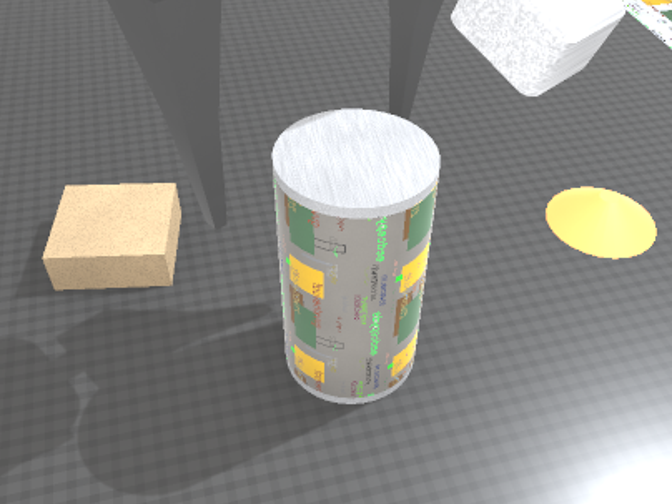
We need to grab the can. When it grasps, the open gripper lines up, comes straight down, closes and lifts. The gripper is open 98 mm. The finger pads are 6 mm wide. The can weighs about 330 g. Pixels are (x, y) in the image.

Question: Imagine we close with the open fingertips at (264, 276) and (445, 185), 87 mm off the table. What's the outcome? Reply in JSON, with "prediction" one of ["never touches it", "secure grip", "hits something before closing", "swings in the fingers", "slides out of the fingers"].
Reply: {"prediction": "secure grip"}
